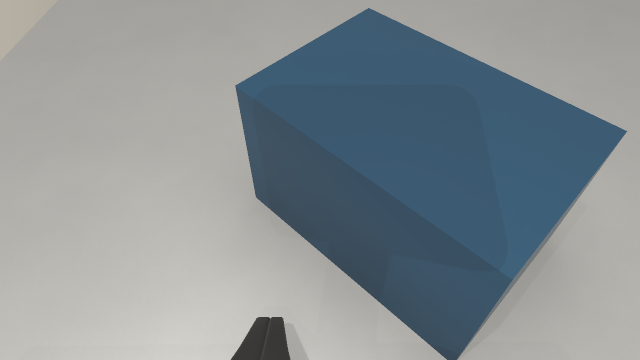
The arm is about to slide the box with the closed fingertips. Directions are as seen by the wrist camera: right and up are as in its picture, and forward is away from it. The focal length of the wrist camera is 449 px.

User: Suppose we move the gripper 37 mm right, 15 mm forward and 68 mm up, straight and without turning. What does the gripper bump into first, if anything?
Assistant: The box
